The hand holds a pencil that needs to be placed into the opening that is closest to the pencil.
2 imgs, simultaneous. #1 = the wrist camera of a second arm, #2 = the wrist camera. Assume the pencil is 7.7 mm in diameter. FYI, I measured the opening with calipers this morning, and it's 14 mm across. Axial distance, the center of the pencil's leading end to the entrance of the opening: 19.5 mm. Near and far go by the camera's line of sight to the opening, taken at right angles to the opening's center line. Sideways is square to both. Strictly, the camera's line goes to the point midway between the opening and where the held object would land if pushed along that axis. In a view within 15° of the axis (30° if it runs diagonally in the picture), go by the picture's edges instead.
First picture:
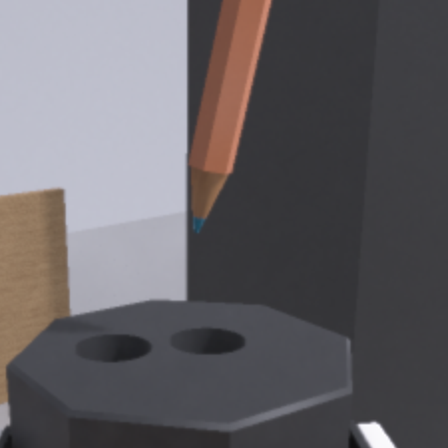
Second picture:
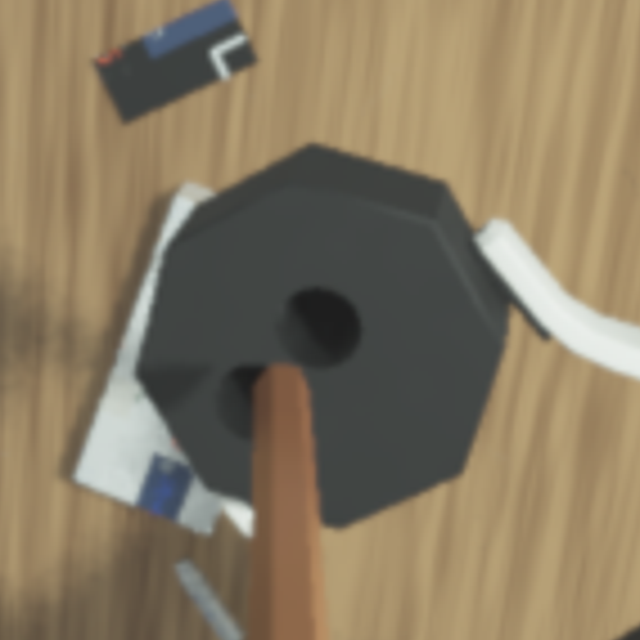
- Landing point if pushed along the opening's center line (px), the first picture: x=195, y=336
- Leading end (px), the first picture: x=195, y=232
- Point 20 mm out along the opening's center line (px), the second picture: x=300, y=372
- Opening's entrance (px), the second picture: x=318, y=328
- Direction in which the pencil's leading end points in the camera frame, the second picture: [-0.01, -0.27, 0.96]
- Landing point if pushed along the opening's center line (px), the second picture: x=300, y=326
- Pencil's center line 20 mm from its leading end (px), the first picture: x=221, y=116
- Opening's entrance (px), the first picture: x=207, y=340
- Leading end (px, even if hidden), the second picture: x=281, y=369
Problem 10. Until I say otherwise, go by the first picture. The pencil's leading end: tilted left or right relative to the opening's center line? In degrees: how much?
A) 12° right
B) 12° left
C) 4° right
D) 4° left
B
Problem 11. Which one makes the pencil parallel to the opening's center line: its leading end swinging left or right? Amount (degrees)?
12° right
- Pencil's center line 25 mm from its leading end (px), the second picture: x=282, y=411
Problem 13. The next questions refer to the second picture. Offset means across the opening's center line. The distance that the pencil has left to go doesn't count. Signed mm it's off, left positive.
2.8 mm
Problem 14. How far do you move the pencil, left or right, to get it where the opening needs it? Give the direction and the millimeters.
2.8 mm right
